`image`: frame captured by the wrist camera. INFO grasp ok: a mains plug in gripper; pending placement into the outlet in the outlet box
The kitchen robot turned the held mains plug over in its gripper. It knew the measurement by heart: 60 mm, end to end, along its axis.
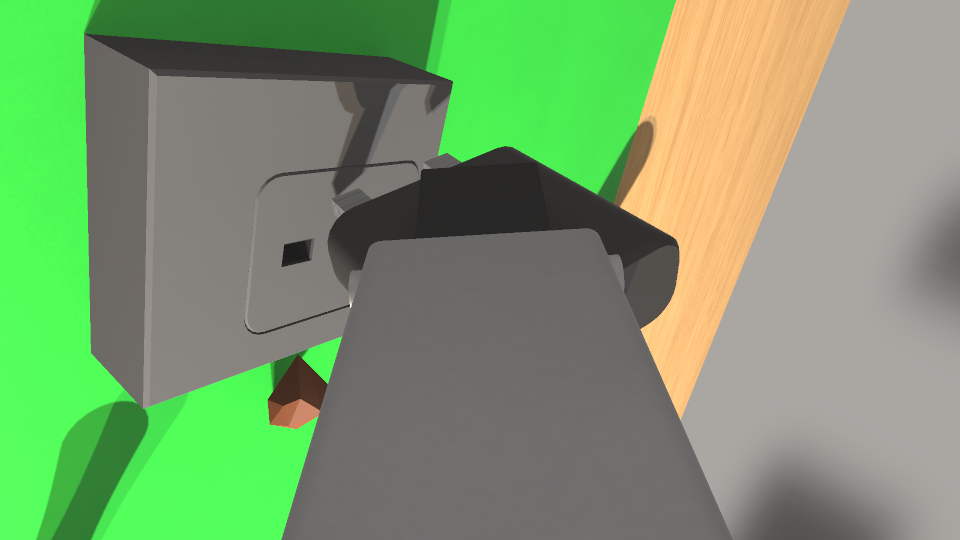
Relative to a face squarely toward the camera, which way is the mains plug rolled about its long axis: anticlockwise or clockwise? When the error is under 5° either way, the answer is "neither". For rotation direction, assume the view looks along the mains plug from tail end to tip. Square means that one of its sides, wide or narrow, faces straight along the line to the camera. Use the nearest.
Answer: Clockwise
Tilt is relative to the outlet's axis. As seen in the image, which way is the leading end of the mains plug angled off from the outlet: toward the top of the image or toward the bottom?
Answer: top
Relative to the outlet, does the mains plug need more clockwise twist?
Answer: Yes.
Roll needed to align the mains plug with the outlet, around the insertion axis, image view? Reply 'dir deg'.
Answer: cw 22
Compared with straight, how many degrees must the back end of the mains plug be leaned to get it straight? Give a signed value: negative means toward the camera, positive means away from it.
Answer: +13°
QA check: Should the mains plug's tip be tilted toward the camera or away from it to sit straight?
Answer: The tip should be tilted 13° toward the camera.
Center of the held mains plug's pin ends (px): [391, 182]
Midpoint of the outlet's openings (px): [339, 243]
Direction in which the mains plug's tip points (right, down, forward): [-0.58, -0.47, 0.67]
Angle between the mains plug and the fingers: 34°
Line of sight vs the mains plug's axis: 37°
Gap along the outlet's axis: 4.7 mm
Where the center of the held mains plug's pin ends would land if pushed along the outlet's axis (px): [377, 174]
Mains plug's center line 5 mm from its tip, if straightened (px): [408, 190]
